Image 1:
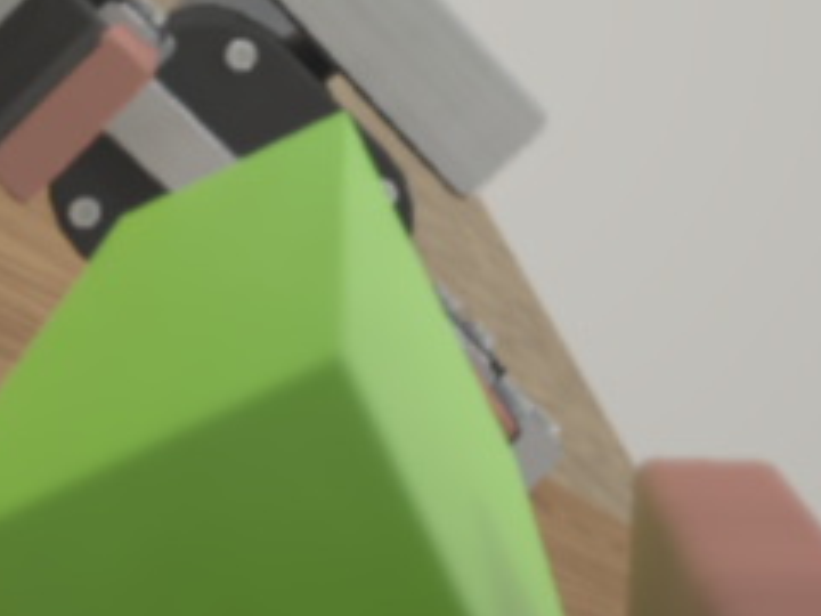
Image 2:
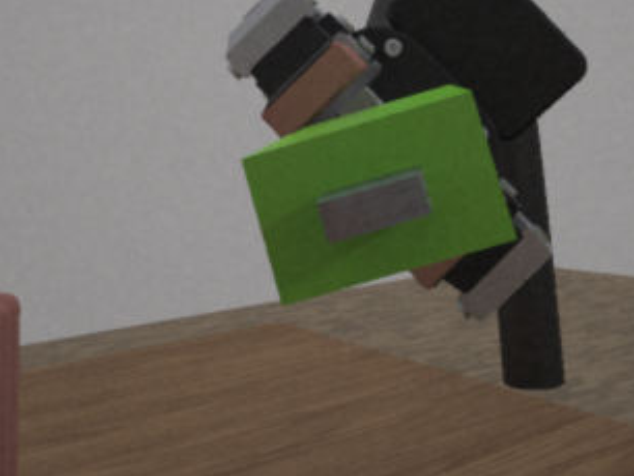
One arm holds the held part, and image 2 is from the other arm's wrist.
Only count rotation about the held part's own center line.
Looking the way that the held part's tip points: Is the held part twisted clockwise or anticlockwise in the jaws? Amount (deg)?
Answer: Anticlockwise, 27.9°
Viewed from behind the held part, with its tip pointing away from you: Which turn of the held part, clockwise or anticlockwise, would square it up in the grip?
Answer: Clockwise
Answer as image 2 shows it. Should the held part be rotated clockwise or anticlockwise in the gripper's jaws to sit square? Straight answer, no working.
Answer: Anticlockwise
